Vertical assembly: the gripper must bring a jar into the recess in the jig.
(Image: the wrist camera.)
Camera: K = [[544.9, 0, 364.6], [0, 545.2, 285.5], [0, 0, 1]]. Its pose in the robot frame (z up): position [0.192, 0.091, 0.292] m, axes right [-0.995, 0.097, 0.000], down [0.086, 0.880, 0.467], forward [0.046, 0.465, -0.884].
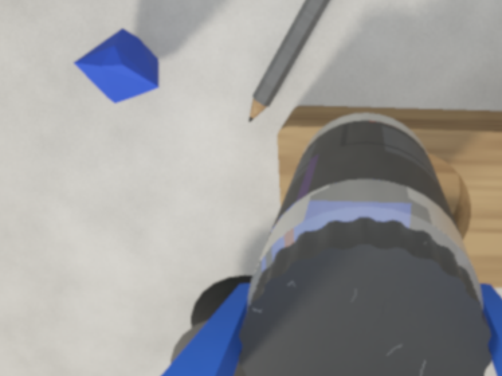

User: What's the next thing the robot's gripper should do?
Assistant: Move the jar 13.6 mm to the right and 21.5 mm further from the camera. Then push it straight in.
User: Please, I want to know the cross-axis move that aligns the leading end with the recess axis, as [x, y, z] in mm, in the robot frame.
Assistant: [-14.1, 21.2, 0.0]
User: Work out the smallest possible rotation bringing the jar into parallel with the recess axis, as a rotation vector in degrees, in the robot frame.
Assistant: [0, 0, 0]
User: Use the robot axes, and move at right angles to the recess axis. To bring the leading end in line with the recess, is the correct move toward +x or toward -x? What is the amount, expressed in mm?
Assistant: -x, 14.1 mm
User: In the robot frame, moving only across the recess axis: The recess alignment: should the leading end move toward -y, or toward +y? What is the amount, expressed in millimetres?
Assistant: +y, 21.2 mm
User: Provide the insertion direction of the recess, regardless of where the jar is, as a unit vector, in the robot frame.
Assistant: [0.00, 0.00, -1.00]
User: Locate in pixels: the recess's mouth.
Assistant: (406, 215)
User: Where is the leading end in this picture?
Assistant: (365, 181)
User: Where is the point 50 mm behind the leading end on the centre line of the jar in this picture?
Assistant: (365, 237)
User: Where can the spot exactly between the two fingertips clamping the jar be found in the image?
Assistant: (365, 292)
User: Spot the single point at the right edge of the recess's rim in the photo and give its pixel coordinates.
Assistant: (471, 207)
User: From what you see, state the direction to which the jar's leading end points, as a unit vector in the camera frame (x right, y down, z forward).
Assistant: [0.00, -0.47, 0.88]
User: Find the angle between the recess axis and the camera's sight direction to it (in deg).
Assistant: 21°
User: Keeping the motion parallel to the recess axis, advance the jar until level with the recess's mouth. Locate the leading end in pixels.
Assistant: (365, 165)
